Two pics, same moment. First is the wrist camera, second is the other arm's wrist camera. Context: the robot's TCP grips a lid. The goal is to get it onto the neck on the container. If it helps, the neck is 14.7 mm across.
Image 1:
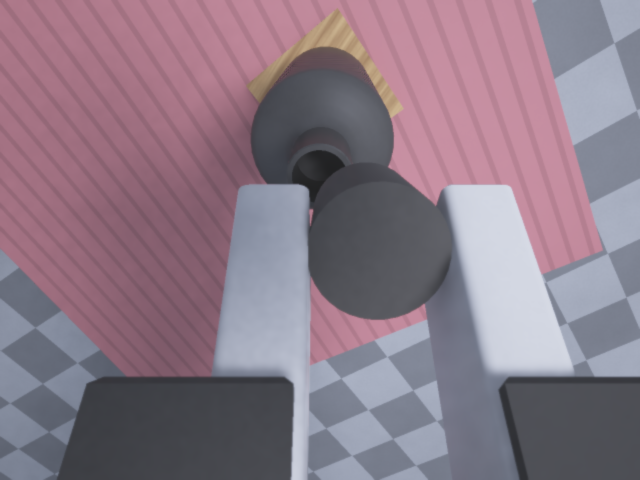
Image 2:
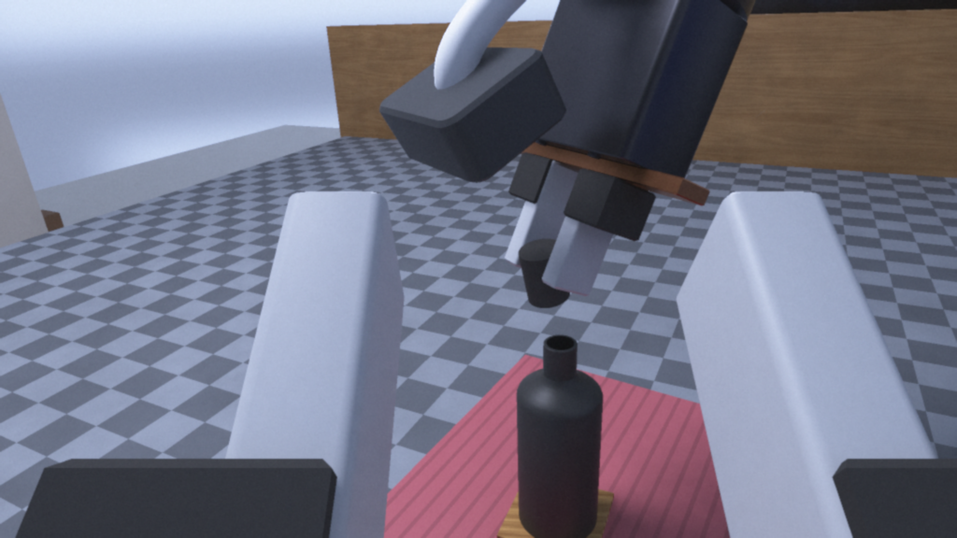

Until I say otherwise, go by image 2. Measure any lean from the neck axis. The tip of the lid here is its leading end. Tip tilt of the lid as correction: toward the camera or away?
As correction, the tip should be tilted 7° toward the camera.

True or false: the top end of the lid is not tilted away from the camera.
True

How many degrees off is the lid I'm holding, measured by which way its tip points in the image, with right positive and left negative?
10°

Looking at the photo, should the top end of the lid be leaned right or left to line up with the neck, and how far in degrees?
Right, 10°

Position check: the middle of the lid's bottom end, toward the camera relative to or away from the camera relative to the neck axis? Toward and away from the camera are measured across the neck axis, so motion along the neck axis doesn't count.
away

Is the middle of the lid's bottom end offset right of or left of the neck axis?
left

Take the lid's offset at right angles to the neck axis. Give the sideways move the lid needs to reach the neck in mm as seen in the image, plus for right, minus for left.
+5 mm
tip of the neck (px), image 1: [319, 177]
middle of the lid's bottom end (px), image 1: [364, 214]
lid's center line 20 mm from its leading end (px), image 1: [376, 246]
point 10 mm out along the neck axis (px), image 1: [318, 194]
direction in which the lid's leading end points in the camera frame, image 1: [0.02, -0.27, 0.96]
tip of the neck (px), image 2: [560, 342]
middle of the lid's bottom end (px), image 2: [549, 296]
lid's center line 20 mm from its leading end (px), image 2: [541, 256]
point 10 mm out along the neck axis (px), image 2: [560, 322]
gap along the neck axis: 19 mm
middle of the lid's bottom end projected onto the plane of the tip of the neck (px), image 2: [548, 334]
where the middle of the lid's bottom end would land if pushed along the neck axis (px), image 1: [358, 177]

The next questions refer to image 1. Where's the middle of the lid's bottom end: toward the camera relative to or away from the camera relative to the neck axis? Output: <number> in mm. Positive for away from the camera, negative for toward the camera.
1
